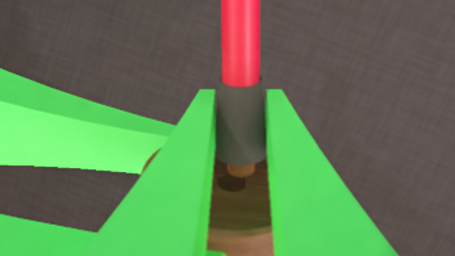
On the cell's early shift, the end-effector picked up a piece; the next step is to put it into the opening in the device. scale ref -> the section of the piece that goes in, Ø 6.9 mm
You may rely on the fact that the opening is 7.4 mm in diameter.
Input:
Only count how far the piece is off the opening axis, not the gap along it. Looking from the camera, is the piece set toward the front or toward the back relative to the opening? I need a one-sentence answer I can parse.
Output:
It is set toward the back.
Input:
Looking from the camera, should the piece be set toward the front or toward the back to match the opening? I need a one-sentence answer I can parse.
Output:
It should be set toward the front.
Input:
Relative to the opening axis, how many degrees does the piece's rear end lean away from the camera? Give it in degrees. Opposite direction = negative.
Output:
0.3
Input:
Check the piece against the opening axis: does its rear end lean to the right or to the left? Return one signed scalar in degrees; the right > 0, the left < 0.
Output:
-5.0
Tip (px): (240, 169)
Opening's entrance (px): (231, 182)
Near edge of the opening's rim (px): (230, 190)
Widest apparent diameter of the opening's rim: 29 px
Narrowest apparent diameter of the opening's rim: 17 px
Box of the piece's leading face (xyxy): [227, 162, 254, 177]
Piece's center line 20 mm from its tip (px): (240, 99)
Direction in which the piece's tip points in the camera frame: [0.00, 0.96, 0.29]
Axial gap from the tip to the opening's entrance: 0 mm
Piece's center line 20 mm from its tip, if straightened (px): (247, 100)
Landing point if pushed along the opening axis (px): (240, 171)
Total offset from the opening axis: 6 mm
